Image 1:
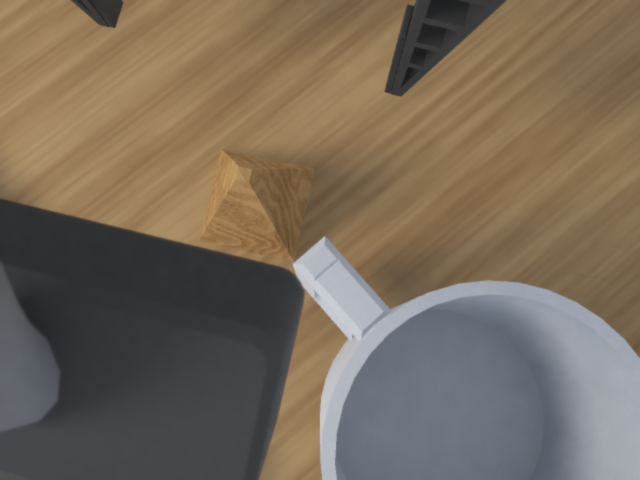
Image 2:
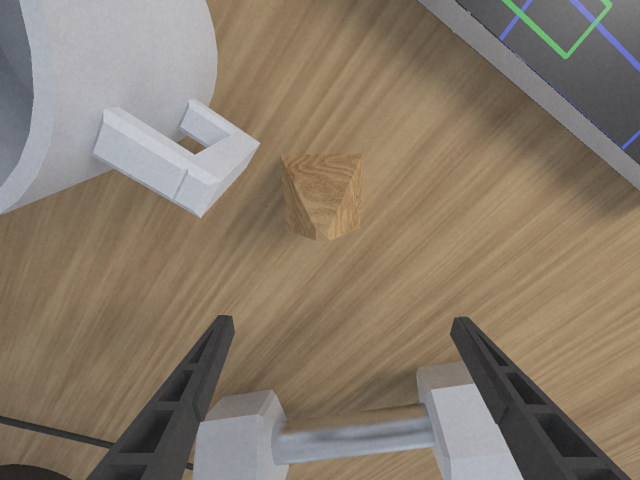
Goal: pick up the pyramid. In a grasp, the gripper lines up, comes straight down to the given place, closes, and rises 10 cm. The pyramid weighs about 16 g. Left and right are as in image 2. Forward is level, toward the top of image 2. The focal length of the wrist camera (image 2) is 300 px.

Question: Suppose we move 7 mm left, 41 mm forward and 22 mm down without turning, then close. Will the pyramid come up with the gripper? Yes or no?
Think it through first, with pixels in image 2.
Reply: Open fingertips: (218, 217) and (435, 218)
Their height above the table: 22 mm
Way in: clear.
The fingers overlap it by 24 mm from their tips.
Width at the pads: 21 mm
Once gripped, the pads press on it about 20° from head-on.
Weight: about 16 g
Center of mass: (322, 203), 4 mm horizontally from the middle of where it's gripped
The pads can hold that.
Answer: Yes
